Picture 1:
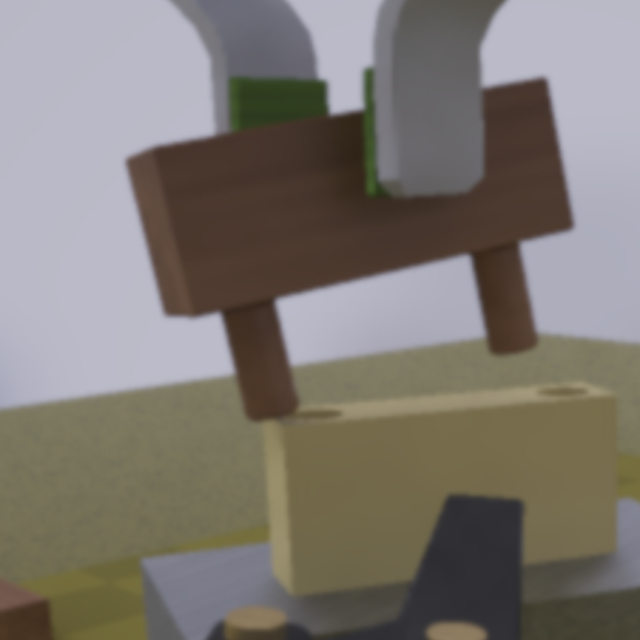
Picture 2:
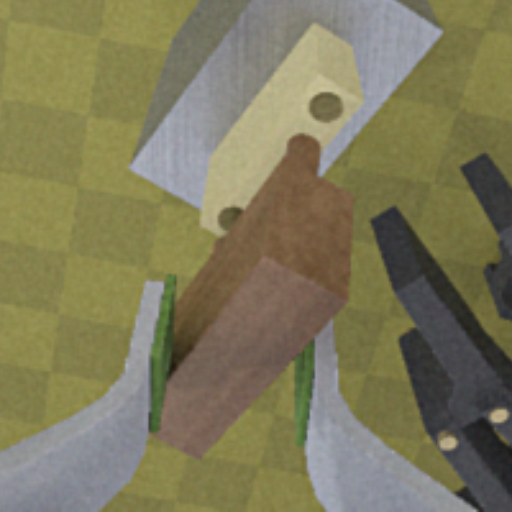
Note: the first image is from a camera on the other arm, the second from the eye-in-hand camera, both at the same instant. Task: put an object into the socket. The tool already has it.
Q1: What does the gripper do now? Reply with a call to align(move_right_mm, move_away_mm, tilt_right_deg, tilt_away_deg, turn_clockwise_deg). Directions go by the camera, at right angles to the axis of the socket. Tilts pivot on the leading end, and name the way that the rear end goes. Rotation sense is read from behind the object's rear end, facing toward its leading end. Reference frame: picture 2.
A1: align(2.9, -5.8, 8, -5, 6)
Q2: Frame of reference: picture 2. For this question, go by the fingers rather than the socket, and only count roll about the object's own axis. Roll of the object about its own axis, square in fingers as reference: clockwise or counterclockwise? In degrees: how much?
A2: 23.3° clockwise
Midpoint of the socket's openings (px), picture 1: [442, 402]
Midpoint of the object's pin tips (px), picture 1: [399, 382]
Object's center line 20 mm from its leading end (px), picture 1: [367, 236]
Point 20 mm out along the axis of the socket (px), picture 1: [438, 257]
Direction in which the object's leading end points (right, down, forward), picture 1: [0.19, 0.95, 0.23]
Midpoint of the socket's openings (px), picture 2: [278, 165]
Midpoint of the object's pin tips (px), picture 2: [264, 198]
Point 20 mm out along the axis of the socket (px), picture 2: [278, 237]
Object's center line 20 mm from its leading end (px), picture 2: [246, 282]
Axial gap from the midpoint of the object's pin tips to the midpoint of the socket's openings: 3.5 mm
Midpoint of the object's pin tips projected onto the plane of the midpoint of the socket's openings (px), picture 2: [265, 186]
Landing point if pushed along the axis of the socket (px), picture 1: [400, 407]
